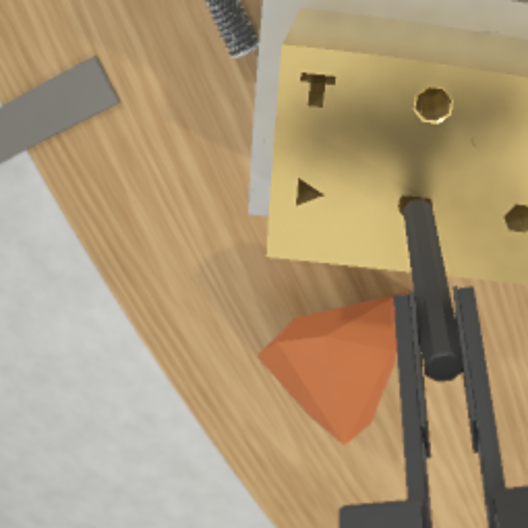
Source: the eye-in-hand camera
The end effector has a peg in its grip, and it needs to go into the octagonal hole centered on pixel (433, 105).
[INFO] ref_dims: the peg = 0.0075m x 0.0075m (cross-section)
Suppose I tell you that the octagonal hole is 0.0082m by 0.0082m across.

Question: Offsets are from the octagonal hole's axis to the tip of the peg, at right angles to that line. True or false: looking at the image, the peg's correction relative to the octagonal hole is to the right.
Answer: True
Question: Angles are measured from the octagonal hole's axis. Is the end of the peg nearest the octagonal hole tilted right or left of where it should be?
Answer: left
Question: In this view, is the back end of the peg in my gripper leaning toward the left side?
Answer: No
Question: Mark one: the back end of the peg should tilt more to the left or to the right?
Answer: left
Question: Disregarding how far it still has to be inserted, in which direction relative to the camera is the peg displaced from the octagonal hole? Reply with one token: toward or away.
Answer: away
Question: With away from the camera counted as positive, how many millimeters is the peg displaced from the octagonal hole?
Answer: 27.3 mm
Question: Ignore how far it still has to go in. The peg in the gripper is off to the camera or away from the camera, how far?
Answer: Away from the camera, 27.3 mm.
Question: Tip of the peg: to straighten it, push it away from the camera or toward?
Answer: Away
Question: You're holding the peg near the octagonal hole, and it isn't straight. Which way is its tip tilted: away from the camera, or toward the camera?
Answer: toward
